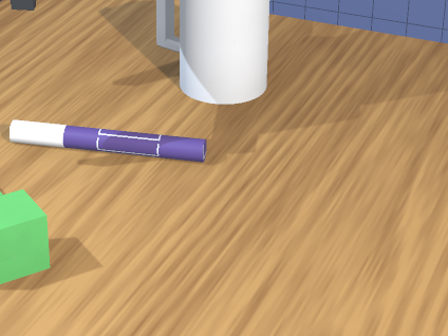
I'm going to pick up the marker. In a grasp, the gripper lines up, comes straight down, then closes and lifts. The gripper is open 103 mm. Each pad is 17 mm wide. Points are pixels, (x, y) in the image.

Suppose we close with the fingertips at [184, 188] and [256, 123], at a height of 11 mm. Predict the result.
The fingers miss it, and close on air.
